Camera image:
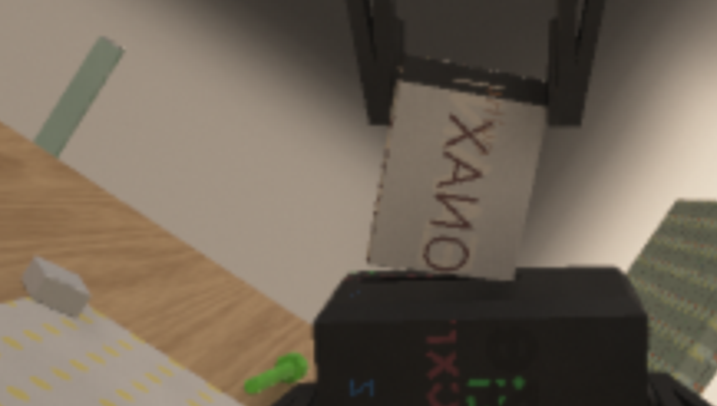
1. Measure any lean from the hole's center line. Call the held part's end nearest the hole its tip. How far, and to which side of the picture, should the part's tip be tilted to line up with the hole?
13° to the right
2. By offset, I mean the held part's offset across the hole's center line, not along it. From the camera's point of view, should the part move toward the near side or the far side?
Toward the far side.
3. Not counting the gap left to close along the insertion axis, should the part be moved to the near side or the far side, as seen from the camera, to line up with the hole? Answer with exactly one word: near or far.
far
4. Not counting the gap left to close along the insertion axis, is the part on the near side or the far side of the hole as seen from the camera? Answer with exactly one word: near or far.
near
